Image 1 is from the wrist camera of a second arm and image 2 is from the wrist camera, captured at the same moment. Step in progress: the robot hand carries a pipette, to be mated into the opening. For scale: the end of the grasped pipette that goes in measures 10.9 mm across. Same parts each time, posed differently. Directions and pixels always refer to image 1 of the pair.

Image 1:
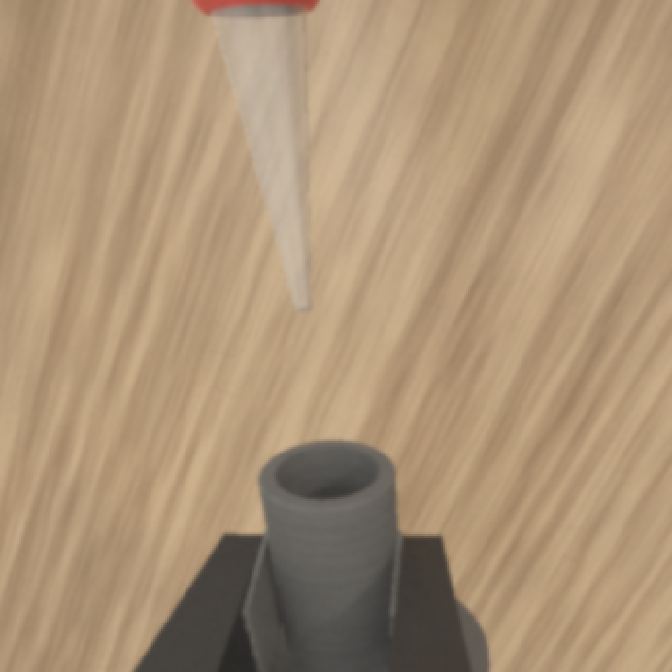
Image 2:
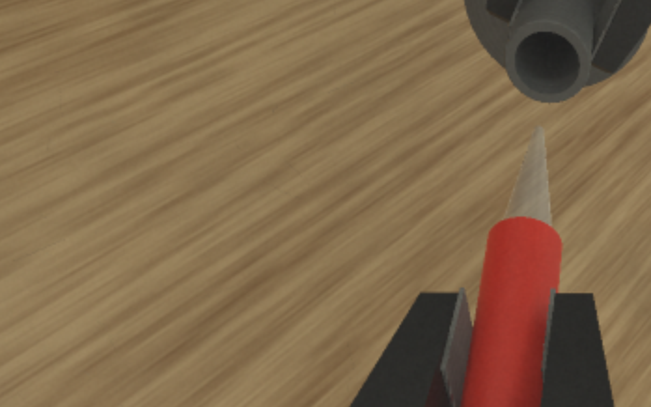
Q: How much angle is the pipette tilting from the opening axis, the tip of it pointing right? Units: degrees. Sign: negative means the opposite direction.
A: 2
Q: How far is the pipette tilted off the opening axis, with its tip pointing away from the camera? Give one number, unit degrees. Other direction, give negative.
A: -9
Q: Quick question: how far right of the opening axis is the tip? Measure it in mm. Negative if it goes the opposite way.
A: -0.9
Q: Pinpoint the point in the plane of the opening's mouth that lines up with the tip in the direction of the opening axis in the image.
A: (320, 458)
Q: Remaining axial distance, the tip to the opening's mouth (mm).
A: 23.6 mm

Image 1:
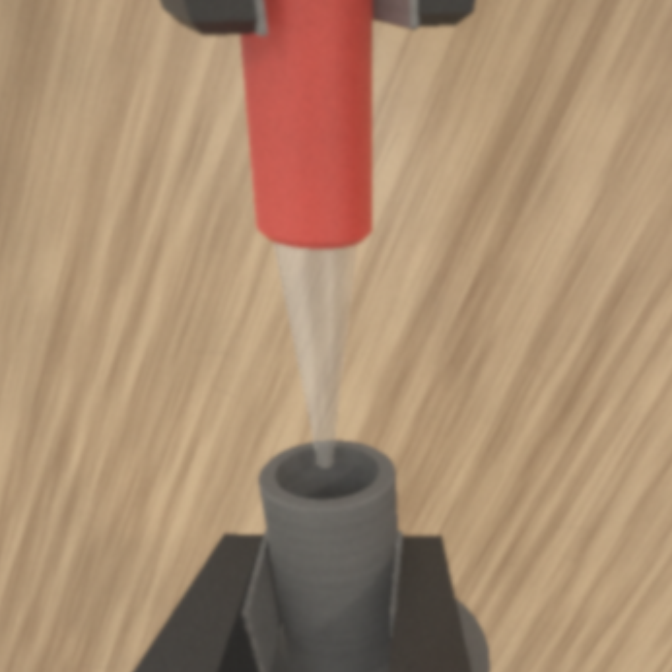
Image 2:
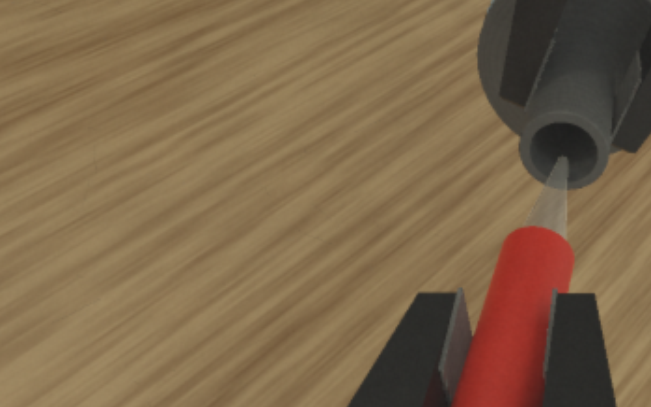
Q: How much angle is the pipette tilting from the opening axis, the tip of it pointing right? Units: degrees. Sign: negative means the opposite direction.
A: -3
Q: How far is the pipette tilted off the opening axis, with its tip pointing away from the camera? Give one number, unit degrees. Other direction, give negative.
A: -1
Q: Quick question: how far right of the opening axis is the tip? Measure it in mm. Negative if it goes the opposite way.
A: -0.2
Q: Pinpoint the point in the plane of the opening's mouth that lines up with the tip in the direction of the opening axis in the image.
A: (325, 465)
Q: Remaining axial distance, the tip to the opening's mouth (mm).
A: 0.2 mm

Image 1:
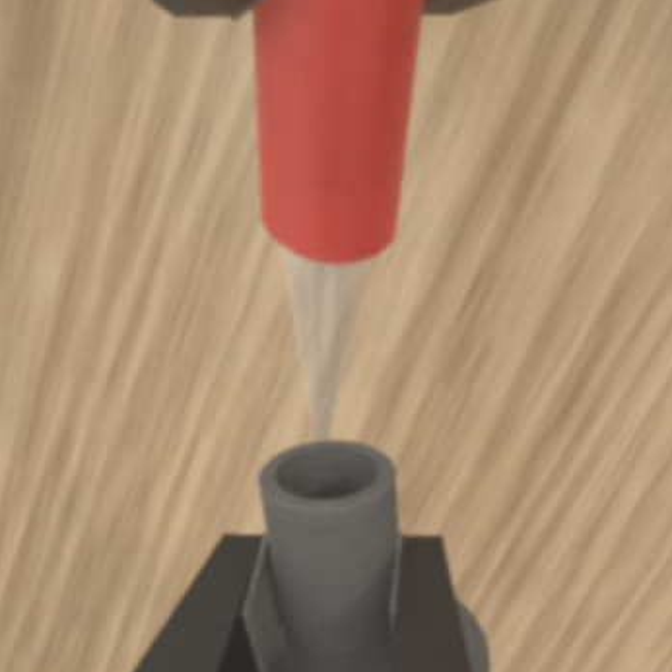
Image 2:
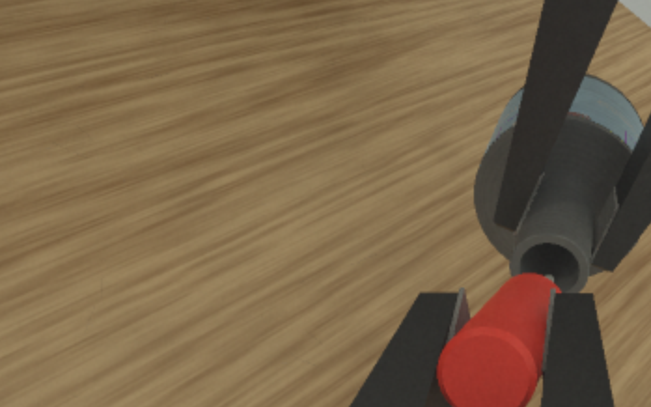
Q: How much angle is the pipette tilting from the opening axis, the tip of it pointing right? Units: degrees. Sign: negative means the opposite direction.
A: -6
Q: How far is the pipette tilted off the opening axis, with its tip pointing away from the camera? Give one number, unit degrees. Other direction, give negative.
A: 20
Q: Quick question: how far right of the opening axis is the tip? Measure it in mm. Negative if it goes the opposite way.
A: -0.3
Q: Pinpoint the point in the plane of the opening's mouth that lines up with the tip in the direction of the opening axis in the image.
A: (325, 477)
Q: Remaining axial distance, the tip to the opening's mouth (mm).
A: 7.1 mm
